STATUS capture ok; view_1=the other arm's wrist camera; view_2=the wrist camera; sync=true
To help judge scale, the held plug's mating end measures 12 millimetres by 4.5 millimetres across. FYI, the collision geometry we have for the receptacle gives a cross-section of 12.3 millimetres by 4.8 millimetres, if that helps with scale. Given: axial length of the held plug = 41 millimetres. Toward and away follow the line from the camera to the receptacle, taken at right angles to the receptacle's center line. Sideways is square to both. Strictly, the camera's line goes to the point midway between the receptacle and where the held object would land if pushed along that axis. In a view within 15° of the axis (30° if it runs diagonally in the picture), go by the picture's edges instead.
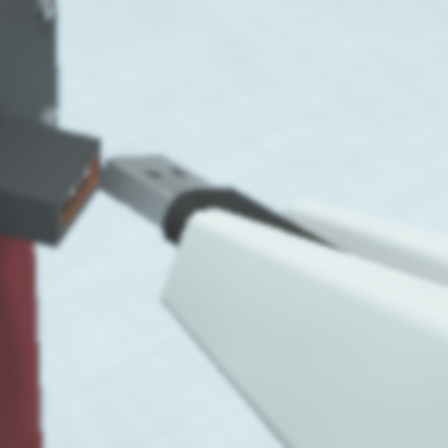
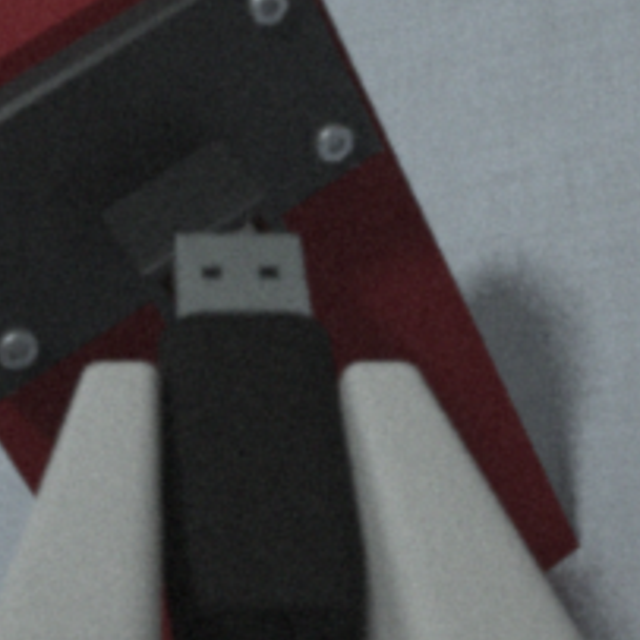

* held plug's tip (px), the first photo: [128, 170]
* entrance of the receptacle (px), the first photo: [80, 193]
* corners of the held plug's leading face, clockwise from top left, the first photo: [105, 155], [161, 152], [150, 183], [94, 188]
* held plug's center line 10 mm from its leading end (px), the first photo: [185, 204]
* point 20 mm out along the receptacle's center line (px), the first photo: [222, 229]
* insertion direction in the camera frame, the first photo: [-0.92, -0.26, 0.30]
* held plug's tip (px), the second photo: [236, 251]
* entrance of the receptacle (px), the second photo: [220, 263]
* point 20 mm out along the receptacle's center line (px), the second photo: [303, 370]
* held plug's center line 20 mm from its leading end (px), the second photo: [250, 409]
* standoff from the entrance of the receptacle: 6.3 mm
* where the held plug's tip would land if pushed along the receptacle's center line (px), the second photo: [213, 222]
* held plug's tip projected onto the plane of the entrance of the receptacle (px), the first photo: [84, 159]
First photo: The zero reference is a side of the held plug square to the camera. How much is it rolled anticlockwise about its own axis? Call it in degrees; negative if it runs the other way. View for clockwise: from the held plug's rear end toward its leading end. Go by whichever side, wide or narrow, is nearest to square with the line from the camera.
20
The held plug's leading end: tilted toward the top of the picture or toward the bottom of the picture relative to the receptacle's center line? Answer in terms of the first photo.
up
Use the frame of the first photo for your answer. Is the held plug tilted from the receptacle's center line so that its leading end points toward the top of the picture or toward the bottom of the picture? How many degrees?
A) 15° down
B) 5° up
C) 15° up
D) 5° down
C
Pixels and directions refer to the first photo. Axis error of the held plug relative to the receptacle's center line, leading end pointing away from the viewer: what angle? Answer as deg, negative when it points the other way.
16
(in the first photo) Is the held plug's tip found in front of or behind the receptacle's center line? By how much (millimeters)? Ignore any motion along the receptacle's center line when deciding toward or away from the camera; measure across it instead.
1.9 mm in front
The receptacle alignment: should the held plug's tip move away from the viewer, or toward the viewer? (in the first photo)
away
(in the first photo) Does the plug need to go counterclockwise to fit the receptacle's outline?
Yes
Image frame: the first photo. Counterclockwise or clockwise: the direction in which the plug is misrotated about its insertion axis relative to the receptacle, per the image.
clockwise
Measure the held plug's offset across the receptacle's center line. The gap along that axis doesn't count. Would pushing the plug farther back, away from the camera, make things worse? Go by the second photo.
No
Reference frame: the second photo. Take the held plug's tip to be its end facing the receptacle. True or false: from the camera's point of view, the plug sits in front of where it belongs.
True
